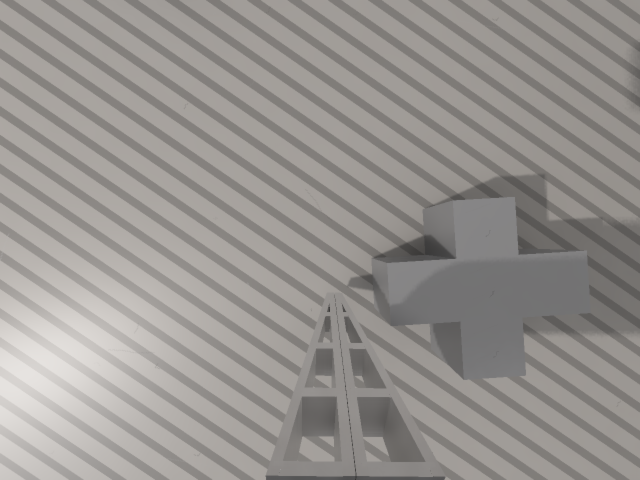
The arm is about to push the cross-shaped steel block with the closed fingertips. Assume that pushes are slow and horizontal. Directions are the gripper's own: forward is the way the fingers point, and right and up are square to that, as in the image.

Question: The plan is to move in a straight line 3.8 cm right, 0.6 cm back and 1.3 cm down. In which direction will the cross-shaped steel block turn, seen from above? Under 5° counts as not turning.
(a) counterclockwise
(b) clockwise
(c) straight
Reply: a

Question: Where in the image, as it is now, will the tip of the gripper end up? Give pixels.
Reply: [406, 323]

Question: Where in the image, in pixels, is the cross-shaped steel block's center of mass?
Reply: [467, 282]

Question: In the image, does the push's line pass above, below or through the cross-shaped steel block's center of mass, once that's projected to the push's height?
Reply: Below it

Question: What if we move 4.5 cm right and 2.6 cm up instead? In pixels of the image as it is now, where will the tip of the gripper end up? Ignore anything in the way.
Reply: [429, 253]

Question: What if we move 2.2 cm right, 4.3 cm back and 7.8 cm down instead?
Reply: [376, 477]
